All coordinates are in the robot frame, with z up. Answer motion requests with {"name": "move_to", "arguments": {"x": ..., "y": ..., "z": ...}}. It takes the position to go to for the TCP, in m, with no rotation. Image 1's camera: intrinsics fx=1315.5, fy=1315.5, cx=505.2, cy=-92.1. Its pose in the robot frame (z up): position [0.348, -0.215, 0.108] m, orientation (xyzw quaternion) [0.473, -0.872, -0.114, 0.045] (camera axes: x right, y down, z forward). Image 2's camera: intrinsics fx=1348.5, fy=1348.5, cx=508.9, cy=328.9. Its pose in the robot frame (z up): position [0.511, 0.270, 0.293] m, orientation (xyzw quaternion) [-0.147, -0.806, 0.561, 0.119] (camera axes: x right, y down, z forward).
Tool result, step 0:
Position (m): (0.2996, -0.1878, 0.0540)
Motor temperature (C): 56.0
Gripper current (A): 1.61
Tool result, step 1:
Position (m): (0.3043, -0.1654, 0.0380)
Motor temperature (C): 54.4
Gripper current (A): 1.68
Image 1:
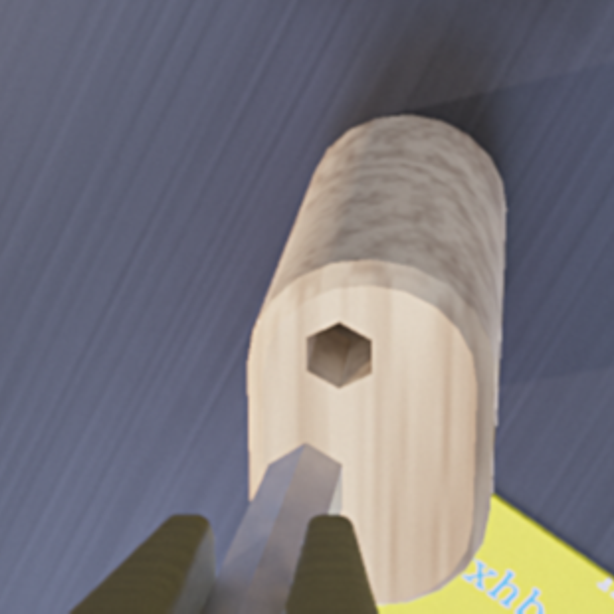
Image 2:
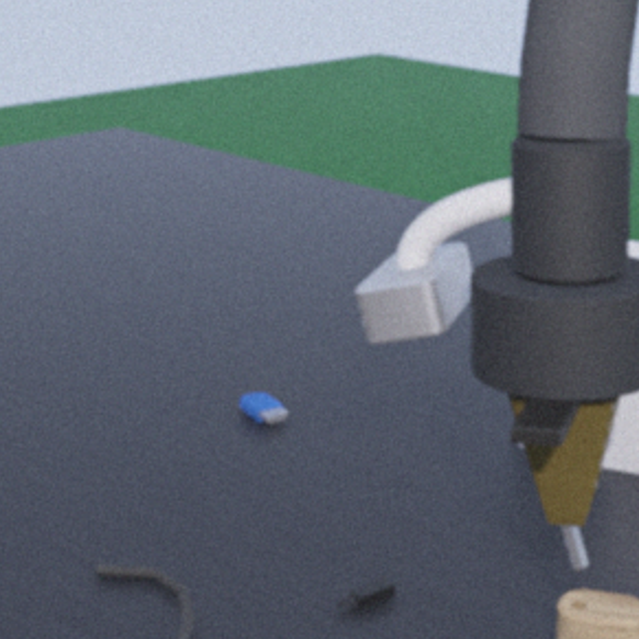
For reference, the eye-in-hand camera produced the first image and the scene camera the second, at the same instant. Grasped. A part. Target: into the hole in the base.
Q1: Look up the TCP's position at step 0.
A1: (0.2996, -0.1878, 0.0540)
